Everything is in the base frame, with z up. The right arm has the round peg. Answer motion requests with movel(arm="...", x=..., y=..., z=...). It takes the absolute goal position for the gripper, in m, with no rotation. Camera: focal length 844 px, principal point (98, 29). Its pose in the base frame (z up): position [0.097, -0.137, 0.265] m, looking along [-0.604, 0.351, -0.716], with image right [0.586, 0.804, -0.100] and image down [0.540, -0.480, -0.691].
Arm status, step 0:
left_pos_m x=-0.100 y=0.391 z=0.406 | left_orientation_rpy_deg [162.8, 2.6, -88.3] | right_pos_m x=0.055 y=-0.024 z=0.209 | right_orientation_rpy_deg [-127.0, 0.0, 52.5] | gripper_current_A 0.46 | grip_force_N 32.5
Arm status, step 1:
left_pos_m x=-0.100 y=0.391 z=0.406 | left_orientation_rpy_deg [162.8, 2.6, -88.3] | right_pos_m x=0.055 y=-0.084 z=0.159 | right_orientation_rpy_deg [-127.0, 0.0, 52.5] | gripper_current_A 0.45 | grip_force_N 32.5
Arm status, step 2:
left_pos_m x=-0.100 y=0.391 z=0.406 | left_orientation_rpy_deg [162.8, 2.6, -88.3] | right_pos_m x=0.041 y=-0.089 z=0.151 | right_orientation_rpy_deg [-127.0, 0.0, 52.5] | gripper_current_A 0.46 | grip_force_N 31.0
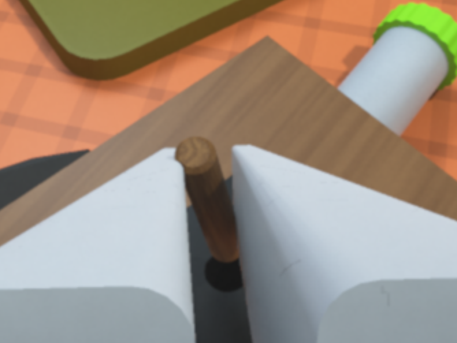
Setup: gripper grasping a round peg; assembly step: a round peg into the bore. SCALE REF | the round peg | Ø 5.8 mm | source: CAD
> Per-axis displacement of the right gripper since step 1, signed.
x=-0.014 y=-0.005 z=-0.008
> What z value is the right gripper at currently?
0.151
